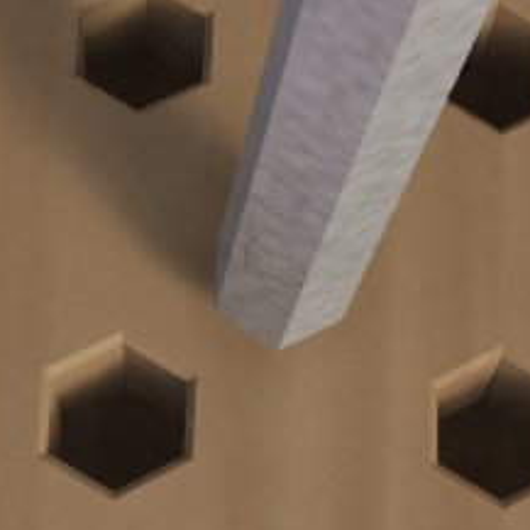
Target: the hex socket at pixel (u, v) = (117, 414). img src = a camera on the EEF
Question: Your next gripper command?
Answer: Swing the grasped hex bit's tail end 4.2° left, pivoting on its tip. Move the grasped hex bit 9.0 mm left and 7.5 mm toward the camera. Then slide it straight in.
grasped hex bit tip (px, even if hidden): (278, 284)
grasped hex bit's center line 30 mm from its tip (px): (356, 69)
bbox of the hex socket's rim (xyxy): [46, 344, 187, 485]
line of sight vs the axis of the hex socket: 15.6°
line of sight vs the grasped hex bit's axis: 20.0°
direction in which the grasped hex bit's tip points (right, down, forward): [-0.23, 0.35, 0.91]
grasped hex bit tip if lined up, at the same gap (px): (116, 405)
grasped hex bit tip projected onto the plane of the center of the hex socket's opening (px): (277, 293)
